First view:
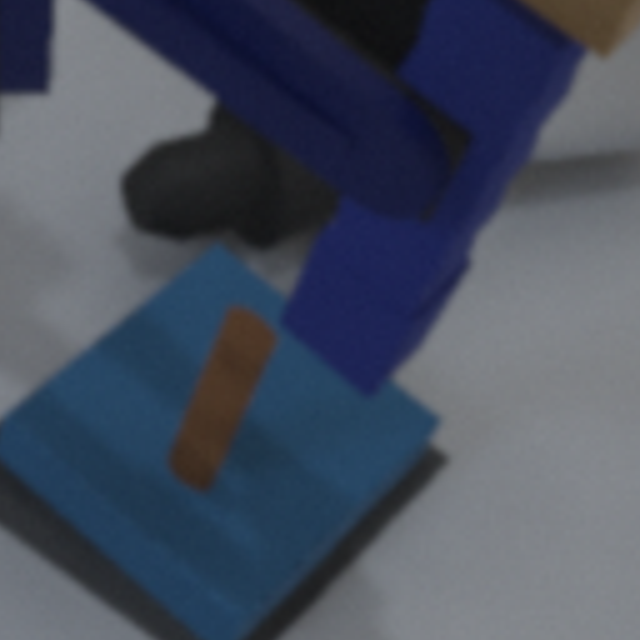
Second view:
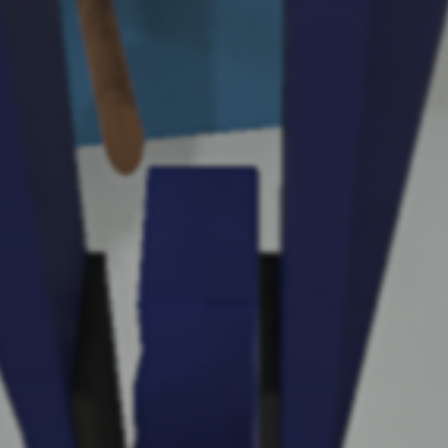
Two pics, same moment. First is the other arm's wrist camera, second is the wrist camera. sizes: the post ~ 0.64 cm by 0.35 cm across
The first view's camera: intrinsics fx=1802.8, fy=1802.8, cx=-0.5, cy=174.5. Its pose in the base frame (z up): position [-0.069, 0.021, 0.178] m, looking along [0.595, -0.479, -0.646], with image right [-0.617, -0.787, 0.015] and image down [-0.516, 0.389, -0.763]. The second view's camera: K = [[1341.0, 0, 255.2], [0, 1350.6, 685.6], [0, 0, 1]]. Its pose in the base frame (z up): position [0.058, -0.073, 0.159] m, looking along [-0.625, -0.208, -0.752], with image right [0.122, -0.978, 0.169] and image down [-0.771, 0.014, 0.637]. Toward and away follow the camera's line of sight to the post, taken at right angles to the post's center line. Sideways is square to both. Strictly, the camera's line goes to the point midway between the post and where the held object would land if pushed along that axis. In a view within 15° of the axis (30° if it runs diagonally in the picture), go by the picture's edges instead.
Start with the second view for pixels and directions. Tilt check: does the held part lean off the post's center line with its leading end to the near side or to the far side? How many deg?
2° to the near side
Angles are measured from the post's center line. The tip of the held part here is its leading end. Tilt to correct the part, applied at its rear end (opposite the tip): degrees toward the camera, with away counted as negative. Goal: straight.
2°
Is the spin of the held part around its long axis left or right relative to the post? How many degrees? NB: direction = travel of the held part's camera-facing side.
0°
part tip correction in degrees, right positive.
-10
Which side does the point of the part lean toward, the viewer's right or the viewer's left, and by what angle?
The viewer's right, 10°
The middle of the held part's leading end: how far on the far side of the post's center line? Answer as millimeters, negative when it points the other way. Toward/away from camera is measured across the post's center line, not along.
+9.0
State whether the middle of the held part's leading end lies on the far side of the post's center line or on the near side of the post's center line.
Far side
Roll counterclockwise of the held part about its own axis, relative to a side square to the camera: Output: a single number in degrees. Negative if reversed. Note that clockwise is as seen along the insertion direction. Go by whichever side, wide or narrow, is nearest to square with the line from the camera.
+3
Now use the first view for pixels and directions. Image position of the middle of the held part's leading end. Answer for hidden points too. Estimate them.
(349, 333)
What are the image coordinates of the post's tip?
(252, 326)
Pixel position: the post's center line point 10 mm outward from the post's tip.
(277, 267)
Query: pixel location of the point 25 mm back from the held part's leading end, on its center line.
(414, 213)
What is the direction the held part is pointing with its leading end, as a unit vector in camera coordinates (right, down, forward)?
[-0.08, 0.53, 0.84]
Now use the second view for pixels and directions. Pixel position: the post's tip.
(124, 141)
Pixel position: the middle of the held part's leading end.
(205, 225)
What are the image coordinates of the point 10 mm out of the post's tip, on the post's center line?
(138, 205)
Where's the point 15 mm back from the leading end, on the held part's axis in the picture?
(201, 337)
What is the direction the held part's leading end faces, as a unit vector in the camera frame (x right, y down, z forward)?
[0.00, -0.82, 0.57]
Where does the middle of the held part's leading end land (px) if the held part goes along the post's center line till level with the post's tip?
(202, 217)
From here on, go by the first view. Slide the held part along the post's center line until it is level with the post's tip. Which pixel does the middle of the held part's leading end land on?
(346, 340)
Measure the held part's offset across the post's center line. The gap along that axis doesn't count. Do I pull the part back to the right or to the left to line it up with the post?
left
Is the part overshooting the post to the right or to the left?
right
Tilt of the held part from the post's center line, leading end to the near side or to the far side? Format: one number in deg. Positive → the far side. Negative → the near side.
+11
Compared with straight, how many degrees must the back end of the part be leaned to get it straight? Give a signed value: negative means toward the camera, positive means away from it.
+11°
